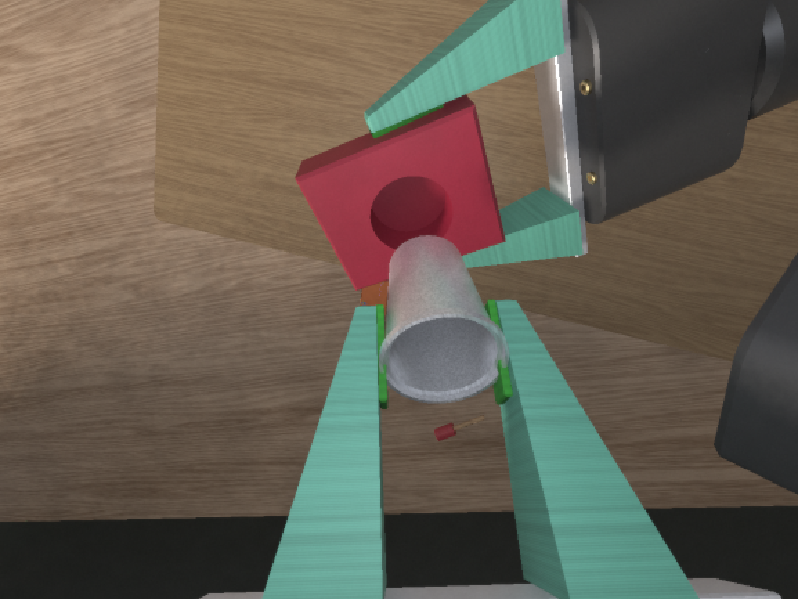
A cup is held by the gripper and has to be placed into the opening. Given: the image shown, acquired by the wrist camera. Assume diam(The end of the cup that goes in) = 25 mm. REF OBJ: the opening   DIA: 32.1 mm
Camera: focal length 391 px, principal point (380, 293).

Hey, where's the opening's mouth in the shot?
(411, 216)

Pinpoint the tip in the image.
(425, 267)

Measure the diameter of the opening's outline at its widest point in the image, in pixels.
83 px

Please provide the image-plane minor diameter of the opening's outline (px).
75 px

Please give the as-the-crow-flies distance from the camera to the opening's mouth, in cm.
15.5 cm

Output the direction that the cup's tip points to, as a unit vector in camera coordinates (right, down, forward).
[-0.01, -0.61, 0.79]

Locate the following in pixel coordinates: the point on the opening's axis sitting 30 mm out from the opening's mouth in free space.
(418, 258)

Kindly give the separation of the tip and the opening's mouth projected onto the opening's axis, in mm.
26.7 mm

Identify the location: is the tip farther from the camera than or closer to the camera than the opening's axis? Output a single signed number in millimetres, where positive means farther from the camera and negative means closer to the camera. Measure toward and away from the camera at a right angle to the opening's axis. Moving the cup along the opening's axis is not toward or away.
6.5

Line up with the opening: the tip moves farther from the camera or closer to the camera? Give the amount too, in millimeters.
closer, 6.5 mm

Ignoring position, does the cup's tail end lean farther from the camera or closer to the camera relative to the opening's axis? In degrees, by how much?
0°
